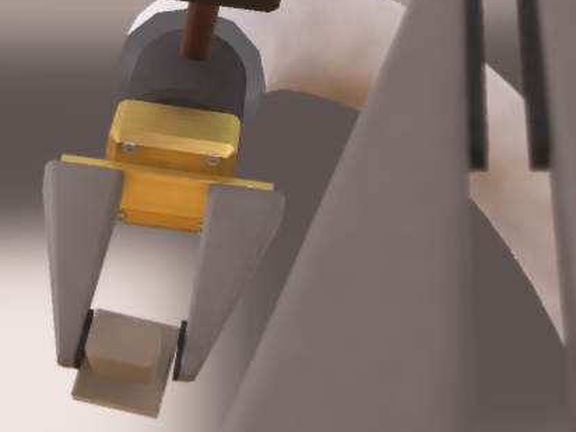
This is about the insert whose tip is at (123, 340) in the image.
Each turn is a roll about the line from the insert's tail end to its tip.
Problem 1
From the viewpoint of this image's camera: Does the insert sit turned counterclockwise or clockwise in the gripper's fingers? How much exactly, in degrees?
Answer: 6° clockwise
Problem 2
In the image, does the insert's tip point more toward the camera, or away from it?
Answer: toward
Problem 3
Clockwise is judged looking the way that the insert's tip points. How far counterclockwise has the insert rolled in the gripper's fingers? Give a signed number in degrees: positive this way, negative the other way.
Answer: 6
